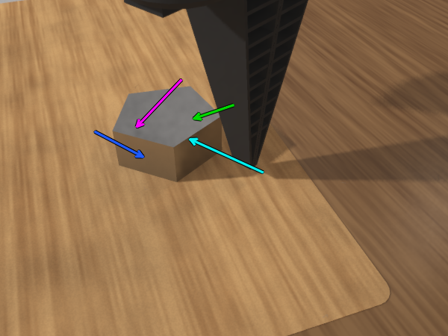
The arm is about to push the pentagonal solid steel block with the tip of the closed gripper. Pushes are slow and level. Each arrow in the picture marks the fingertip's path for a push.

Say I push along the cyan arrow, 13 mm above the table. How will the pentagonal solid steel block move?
It slides along with almost no turn.

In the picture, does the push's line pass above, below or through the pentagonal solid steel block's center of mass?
Through it

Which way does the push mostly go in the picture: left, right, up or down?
left
